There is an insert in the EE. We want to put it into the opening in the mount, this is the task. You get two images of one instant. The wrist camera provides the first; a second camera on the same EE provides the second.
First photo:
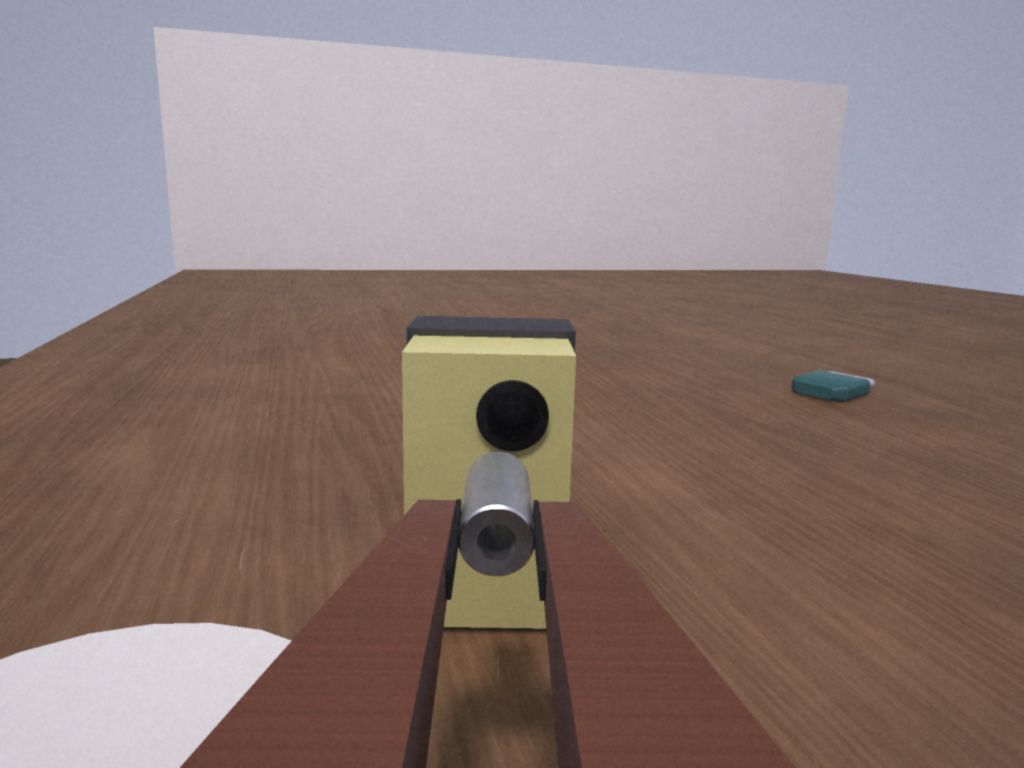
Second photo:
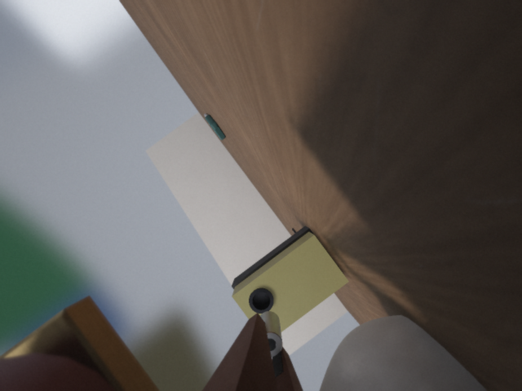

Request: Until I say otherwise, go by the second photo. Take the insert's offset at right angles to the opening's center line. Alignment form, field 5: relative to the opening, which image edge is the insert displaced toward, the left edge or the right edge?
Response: Right edge
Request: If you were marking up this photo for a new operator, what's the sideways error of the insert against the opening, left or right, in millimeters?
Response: Right, 4.4 mm
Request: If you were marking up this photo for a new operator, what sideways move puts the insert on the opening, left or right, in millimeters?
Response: Left, 4.4 mm
